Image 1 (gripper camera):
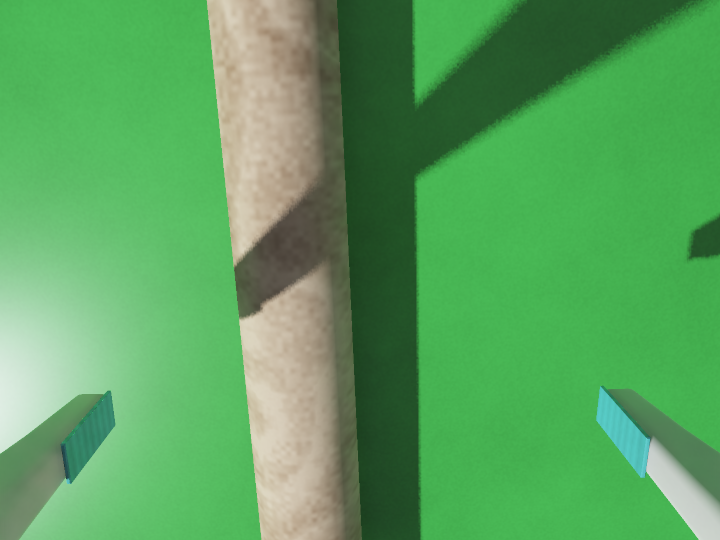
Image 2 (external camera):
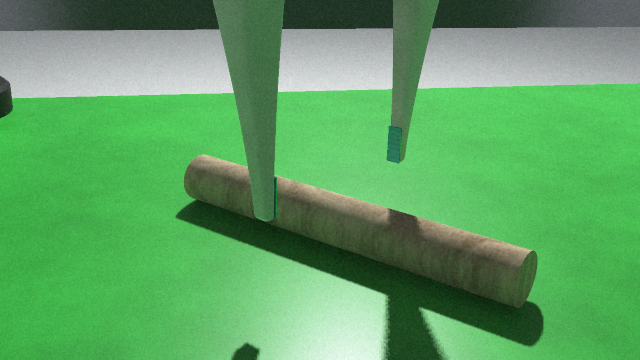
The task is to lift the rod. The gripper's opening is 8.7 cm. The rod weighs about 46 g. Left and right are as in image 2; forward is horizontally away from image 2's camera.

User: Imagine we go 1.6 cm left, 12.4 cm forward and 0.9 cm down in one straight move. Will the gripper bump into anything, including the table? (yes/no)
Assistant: no
